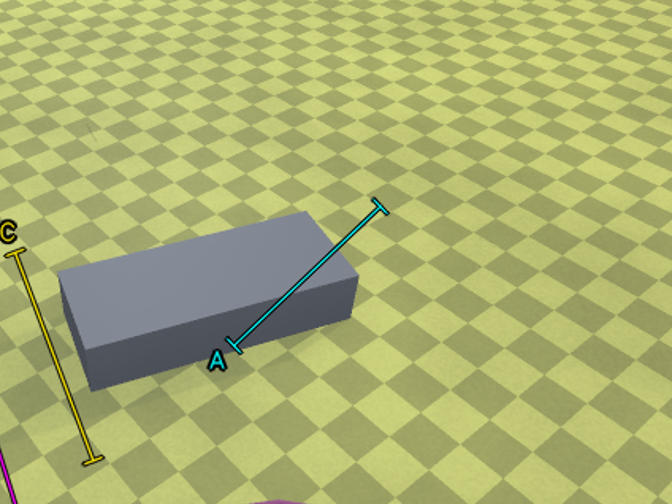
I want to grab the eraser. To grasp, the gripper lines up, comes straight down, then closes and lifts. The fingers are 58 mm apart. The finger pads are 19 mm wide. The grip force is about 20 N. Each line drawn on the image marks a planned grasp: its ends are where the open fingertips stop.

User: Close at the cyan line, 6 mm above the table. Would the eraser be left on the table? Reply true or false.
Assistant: true
